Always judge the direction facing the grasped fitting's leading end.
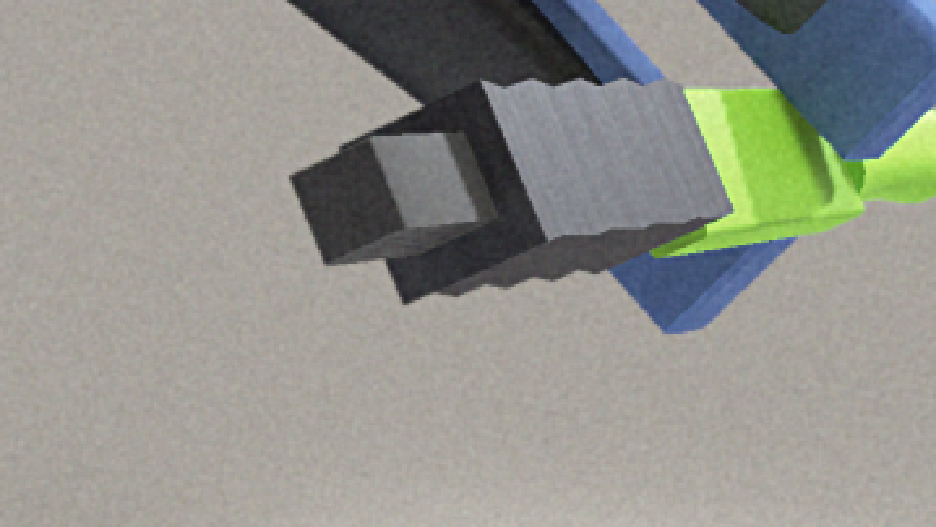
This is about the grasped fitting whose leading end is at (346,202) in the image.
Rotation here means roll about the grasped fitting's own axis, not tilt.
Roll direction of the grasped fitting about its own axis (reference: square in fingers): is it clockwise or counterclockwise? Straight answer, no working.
clockwise
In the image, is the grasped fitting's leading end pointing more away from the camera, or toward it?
toward
